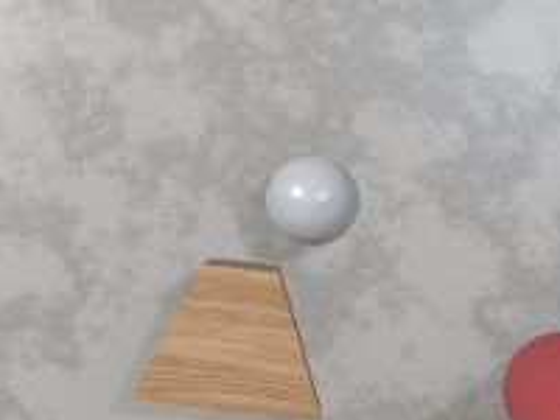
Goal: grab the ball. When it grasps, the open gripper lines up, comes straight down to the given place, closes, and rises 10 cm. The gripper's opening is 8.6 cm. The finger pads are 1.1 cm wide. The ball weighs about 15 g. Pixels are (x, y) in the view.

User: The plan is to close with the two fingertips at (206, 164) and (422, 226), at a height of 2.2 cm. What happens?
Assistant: It's held firmly, and lifts cleanly.
